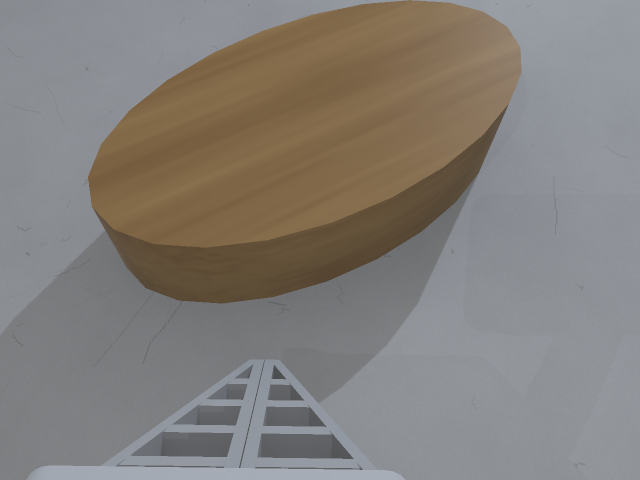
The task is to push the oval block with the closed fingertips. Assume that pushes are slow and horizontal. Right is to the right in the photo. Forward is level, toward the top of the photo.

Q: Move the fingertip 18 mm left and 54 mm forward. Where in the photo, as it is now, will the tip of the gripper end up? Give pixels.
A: (209, 184)

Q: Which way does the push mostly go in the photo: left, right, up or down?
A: up

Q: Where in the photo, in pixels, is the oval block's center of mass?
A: (320, 144)

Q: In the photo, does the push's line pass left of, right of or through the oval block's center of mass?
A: Left of it

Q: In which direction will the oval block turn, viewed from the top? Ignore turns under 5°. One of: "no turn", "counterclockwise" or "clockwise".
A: clockwise

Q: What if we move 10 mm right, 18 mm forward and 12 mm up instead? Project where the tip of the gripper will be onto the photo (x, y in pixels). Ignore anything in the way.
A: (309, 283)

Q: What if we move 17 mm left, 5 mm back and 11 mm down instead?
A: (196, 405)

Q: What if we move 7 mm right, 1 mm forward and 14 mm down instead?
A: (296, 386)
